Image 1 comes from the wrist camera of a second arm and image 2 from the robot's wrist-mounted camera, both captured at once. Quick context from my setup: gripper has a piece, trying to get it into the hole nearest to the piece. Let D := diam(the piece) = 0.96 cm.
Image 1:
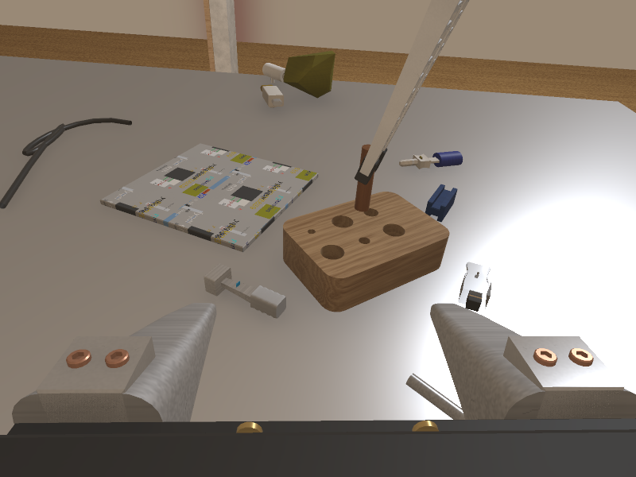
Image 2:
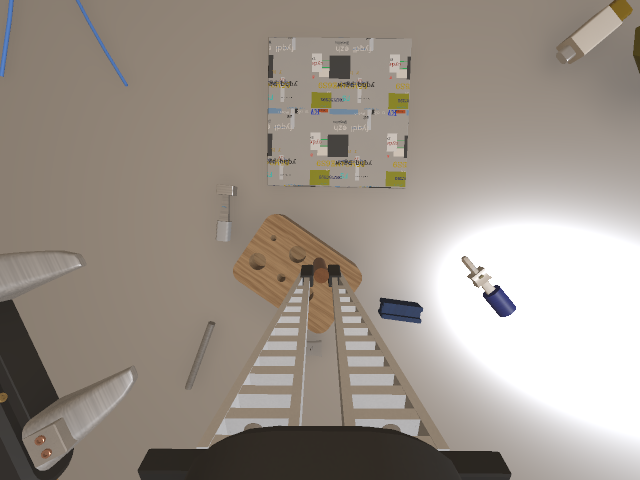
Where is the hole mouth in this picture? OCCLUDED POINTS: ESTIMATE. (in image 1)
(371, 212)
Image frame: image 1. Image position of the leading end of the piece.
(361, 208)
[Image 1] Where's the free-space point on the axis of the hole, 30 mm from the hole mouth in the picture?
(377, 170)
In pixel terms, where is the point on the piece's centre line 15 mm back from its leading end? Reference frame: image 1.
(364, 187)
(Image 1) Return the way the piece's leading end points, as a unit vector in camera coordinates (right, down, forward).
[-0.06, 0.83, 0.56]
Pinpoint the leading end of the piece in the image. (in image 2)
(319, 263)
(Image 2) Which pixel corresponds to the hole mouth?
(321, 270)
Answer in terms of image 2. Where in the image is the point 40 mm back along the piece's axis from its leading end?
(321, 275)
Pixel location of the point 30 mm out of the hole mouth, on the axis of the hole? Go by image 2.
(321, 280)
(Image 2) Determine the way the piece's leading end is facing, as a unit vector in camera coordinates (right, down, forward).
[-0.02, -0.05, 1.00]
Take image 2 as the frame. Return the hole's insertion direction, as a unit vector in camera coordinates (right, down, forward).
[0.02, -0.05, 1.00]
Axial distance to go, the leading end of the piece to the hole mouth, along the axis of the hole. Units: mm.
2.4 mm
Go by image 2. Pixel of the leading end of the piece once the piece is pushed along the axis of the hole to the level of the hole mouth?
(319, 262)
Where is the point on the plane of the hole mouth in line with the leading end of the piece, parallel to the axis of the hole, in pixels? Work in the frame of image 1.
(361, 211)
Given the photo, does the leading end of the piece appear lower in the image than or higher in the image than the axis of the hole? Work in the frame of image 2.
higher
